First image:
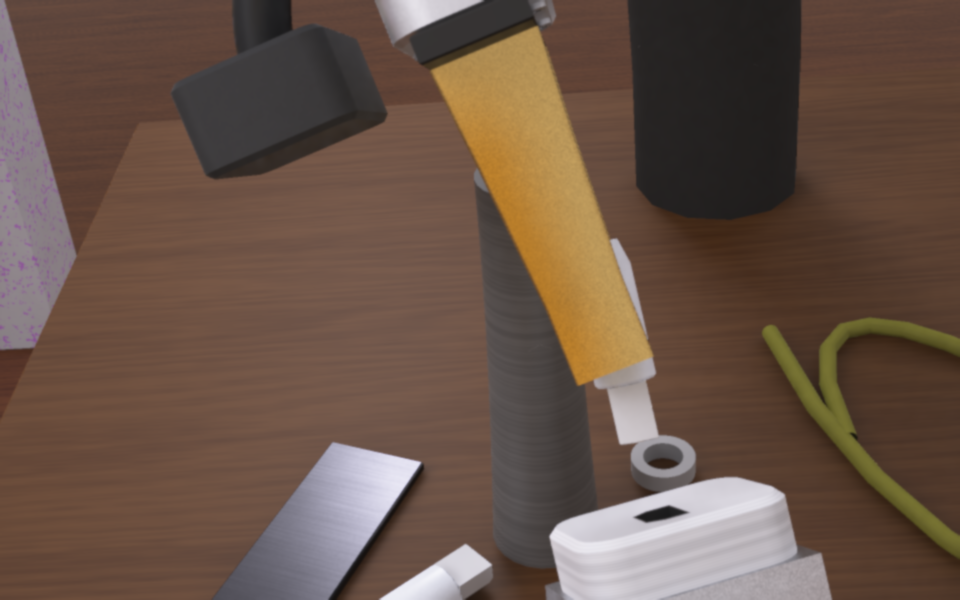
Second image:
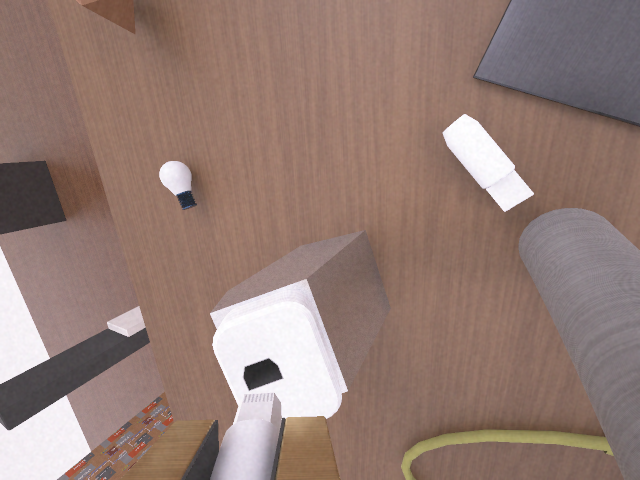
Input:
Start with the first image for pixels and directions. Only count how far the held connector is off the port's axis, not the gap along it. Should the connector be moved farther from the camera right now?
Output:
No
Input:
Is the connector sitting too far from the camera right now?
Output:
Yes
